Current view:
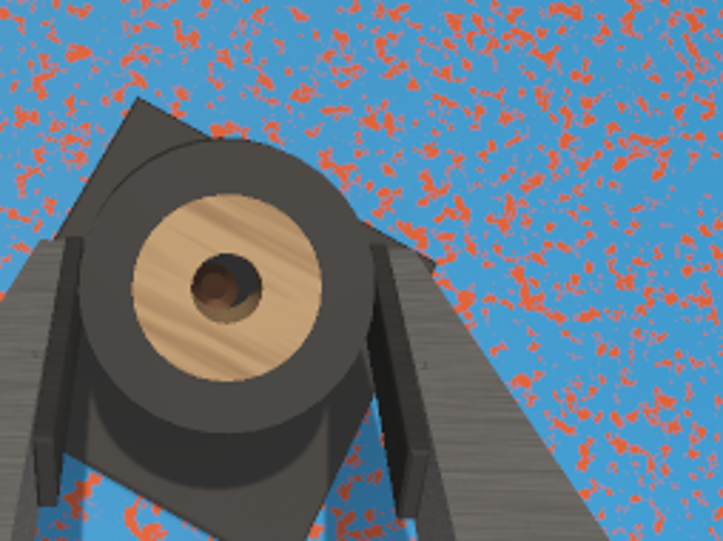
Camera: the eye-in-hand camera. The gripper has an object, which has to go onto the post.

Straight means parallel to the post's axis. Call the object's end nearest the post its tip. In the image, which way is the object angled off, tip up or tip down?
Tip up

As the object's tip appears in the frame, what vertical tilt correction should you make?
Tip tilted down

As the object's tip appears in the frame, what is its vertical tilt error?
Tip tilted up

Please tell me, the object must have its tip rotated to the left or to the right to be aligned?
To the left.

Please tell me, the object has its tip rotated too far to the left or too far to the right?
Too far to the right.

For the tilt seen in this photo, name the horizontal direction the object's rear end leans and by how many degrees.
Left, 7°
